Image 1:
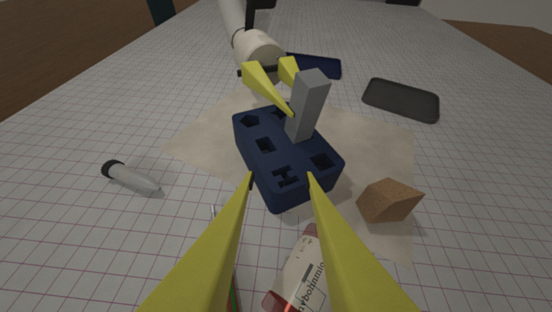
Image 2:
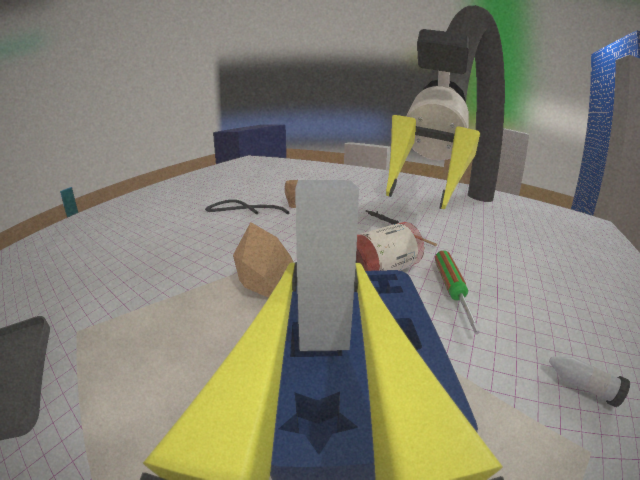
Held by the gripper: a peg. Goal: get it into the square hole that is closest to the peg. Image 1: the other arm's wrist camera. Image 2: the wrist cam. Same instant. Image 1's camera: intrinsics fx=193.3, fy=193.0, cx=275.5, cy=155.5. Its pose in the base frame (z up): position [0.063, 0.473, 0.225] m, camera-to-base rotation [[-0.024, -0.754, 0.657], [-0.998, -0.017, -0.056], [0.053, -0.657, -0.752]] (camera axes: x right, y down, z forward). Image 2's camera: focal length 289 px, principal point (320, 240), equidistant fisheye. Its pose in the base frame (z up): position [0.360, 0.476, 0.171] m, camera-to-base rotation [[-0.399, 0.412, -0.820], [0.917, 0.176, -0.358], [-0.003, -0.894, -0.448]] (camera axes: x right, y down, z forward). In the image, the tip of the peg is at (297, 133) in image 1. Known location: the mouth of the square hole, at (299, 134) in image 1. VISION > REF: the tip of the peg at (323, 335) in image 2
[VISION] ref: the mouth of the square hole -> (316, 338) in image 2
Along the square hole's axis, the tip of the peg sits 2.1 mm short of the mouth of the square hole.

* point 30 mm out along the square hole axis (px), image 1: (303, 116)
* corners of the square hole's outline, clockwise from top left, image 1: (285, 130), (303, 125), (314, 138), (296, 144)
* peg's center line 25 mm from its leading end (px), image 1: (301, 120)
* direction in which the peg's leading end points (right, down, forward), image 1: [-0.10, 0.56, 0.83]
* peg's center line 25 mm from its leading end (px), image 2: (324, 297)
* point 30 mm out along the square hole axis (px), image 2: (315, 297)
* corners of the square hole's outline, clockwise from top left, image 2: (292, 321), (338, 321), (342, 355), (290, 356)
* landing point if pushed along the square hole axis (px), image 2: (323, 338)
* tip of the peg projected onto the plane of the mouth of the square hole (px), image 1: (297, 135)
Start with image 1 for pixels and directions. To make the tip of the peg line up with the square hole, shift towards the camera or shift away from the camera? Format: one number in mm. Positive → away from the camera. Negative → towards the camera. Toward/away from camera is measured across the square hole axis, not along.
2.6
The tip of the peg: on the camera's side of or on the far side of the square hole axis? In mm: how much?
2.6 mm to the camera's side
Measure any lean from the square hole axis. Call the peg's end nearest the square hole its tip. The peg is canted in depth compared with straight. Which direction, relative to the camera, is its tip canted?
Away from the camera
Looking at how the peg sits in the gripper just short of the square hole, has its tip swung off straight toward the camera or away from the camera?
Its tip has swung 6° away from the camera.
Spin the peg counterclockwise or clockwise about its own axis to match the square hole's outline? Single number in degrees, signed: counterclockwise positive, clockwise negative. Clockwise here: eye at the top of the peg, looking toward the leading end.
0
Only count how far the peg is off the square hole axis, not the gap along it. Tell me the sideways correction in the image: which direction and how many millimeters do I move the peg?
Right, 3.5 mm
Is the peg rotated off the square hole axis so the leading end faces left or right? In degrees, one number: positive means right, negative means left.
-4
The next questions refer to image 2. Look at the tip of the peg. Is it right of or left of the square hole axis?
right
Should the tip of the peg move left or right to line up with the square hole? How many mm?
4.3 mm left
